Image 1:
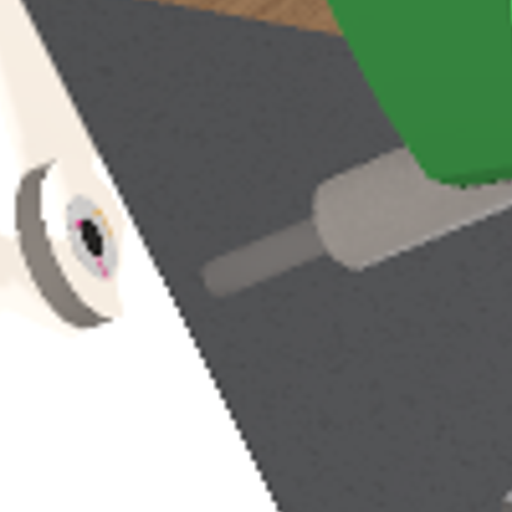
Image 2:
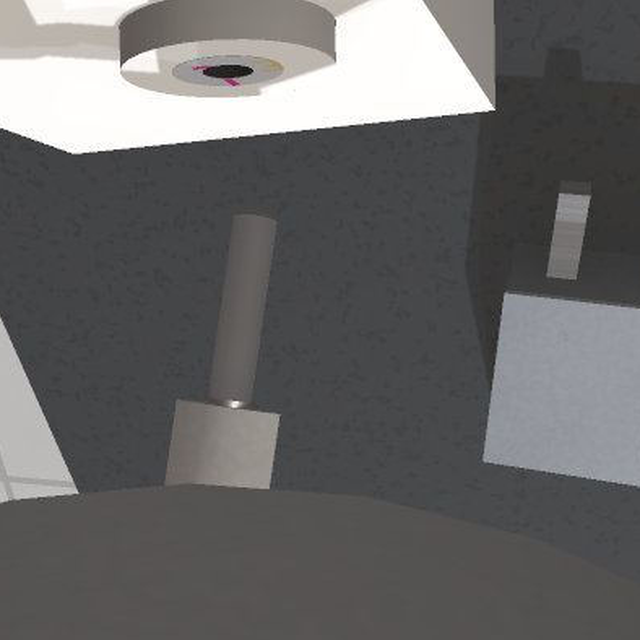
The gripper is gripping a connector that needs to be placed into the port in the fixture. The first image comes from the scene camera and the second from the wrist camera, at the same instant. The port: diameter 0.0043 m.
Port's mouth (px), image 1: (91, 237)
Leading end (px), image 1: (210, 281)
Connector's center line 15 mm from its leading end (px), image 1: (321, 234)
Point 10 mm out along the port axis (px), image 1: (170, 206)
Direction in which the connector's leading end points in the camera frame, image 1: [-0.69, 0.25, 0.68]
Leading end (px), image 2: (256, 212)
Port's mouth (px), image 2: (227, 71)
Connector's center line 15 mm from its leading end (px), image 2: (233, 374)
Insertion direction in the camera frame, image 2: [-0.02, -1.00, -0.01]
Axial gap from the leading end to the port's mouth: 11 mm
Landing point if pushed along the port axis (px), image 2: (254, 95)
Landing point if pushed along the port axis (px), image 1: (126, 313)
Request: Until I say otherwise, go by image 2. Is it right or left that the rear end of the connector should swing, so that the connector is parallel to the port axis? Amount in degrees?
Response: 9° right
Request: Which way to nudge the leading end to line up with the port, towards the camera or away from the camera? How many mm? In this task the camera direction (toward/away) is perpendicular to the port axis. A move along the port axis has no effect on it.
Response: 9 mm towards
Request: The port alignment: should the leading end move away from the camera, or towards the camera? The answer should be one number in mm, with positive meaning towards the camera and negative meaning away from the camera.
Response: 9
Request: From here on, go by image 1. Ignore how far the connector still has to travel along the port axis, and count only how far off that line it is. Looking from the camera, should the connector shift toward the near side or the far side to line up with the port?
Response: Near side
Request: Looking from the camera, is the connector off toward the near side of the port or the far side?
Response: Far side
